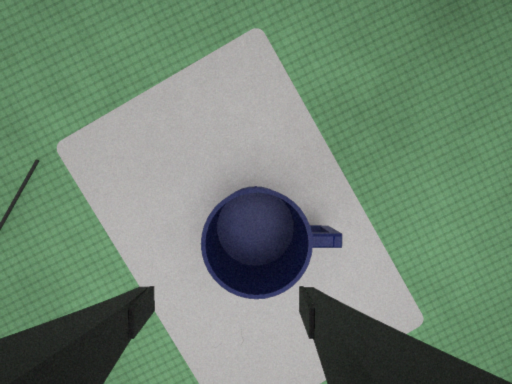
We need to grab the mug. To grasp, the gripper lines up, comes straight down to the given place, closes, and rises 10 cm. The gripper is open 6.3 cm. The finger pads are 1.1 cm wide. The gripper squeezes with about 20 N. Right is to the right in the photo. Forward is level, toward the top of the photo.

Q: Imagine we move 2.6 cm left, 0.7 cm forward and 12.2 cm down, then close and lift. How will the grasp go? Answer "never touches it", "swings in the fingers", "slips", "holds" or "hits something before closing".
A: holds
